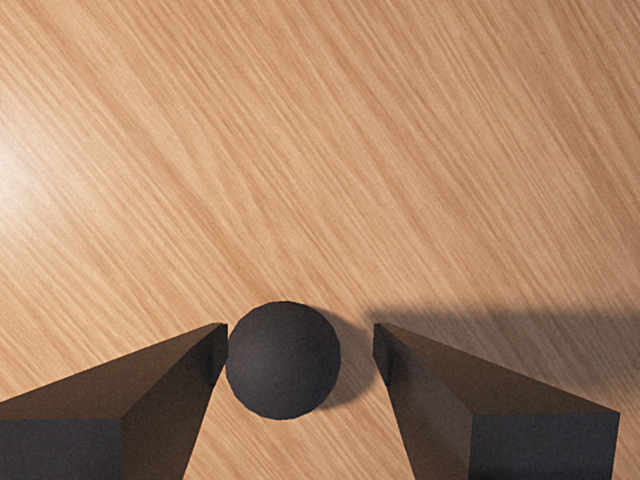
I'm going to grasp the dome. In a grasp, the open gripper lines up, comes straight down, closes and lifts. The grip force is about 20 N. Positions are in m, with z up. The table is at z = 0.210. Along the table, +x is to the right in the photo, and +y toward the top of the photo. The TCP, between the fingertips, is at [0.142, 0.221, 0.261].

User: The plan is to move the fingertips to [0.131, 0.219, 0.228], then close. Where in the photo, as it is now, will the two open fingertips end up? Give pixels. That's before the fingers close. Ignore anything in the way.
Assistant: [220, 318] and [340, 318]

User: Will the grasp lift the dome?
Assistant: No
